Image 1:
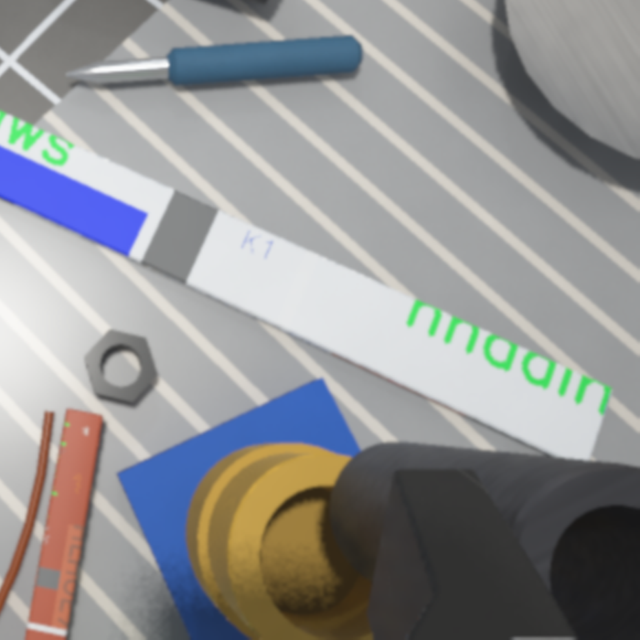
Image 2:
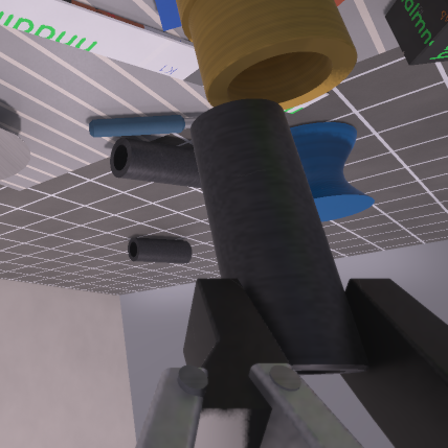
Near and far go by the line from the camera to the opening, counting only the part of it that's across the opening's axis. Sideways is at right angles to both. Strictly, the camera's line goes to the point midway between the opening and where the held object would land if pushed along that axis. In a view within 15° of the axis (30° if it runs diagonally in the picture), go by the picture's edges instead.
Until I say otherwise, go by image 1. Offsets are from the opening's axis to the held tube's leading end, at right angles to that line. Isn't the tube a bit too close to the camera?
No

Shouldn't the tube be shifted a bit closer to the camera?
Yes

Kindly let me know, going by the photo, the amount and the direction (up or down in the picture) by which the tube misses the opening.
Up, 11 mm

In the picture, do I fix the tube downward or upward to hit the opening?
Fix it downward in the picture.

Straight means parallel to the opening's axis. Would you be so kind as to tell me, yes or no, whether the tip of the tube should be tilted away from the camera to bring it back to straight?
Yes

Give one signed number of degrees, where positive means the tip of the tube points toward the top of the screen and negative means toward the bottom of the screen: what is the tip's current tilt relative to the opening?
2
